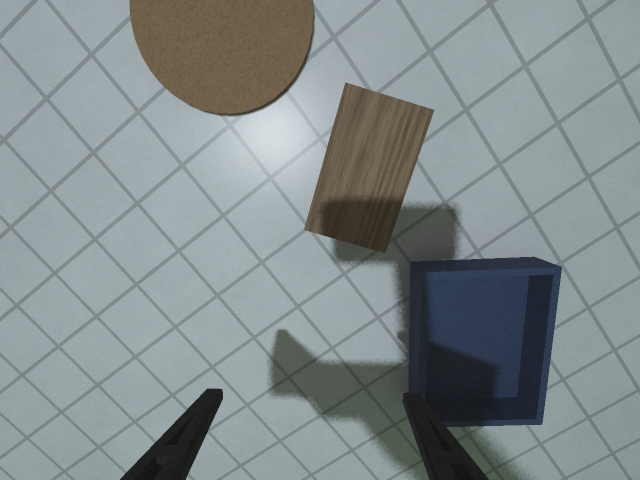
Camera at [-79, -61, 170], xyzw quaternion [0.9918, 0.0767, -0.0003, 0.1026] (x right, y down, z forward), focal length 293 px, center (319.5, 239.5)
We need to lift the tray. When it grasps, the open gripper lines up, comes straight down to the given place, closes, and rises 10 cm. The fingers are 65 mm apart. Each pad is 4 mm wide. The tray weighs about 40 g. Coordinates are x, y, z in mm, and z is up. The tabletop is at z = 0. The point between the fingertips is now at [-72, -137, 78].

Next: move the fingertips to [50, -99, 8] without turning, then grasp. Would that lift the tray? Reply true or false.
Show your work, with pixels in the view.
Open fingertips: [481, 279] and [595, 281]
Their height above the table: 8 mm
Way in: clear.
The fingers overlap it by 13 mm from their tips.
Width at the pads: 3 mm
Once gripped, the pads press on it head-on.
Weight: about 40 g
Center of mass: [473, 339], 50 mm horizontally from the middle of where it's gripped
The pads can hold that.
Answer: true
